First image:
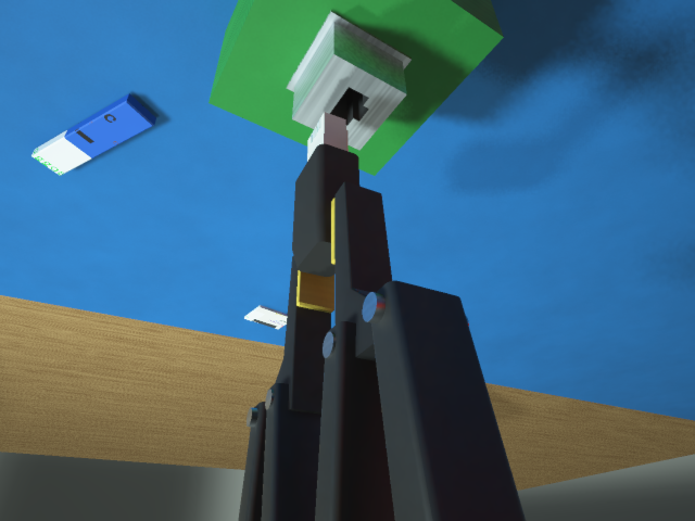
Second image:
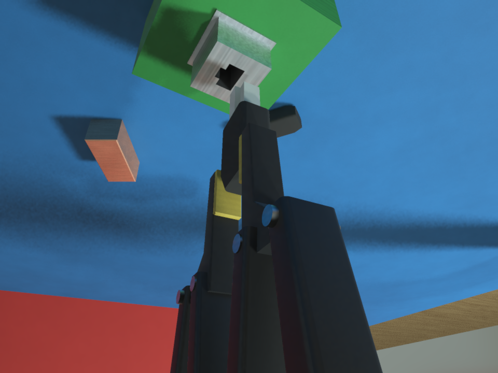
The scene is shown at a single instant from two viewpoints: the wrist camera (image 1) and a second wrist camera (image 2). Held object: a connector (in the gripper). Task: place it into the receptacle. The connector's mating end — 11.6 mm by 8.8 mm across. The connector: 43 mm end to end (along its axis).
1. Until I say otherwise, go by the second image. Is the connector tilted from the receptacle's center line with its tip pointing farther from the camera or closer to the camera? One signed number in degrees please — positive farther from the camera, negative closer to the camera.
3
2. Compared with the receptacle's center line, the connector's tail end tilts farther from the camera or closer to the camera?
Closer
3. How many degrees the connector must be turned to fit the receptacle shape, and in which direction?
6° clockwise
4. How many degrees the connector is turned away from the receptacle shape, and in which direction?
6° counterclockwise
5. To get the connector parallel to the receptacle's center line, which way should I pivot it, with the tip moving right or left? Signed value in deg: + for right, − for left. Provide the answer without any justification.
0
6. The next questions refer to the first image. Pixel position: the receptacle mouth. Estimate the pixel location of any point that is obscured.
[348, 107]
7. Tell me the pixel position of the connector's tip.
[326, 129]
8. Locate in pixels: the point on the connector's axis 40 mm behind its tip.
[325, 248]
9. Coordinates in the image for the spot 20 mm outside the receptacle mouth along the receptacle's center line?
[349, 154]
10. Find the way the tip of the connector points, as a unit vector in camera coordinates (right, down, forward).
[-0.02, -0.86, 0.51]
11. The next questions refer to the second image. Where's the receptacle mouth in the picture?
[230, 77]
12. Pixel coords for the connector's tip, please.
[245, 94]
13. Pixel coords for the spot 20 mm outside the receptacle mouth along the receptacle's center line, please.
[229, 112]
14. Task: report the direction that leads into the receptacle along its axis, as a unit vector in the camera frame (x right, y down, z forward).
[-0.02, -0.83, 0.56]
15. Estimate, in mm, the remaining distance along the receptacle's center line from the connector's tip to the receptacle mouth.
10 mm
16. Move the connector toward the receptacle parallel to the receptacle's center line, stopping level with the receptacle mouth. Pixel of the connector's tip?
[245, 78]
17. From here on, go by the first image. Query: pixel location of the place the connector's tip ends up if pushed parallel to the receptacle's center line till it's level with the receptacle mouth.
[326, 106]
